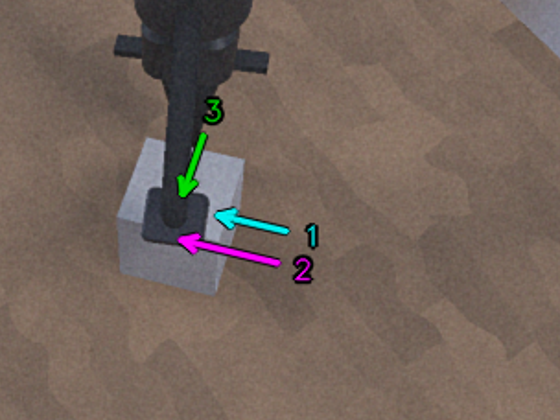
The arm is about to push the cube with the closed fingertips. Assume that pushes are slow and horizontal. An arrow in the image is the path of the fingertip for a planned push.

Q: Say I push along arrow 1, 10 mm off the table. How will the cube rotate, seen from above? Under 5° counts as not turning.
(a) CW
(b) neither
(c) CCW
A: c
